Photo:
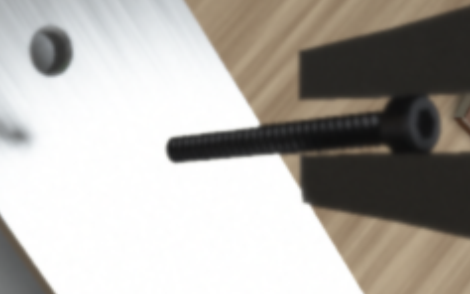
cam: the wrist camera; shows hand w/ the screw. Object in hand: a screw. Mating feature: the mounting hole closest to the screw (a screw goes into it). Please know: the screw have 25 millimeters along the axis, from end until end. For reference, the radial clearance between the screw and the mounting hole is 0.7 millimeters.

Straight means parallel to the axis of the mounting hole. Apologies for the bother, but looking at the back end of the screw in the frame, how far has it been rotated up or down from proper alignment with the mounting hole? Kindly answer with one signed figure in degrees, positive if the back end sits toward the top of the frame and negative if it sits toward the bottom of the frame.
+4°

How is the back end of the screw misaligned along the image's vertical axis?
Tilted up

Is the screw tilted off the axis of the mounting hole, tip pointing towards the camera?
Yes

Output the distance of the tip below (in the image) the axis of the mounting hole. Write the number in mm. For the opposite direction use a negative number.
10

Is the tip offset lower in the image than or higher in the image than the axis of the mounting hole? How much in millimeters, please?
10 mm lower

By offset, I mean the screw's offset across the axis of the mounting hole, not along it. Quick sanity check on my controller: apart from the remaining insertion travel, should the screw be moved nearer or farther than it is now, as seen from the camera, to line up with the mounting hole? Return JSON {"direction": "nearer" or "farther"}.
{"direction": "nearer"}
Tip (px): [173, 150]
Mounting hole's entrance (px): [51, 51]
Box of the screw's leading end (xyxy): [162, 134, 184, 165]
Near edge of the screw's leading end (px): [162, 151]
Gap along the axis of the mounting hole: 11 mm
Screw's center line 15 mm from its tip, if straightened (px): [292, 149]
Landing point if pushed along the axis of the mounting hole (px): [103, 150]
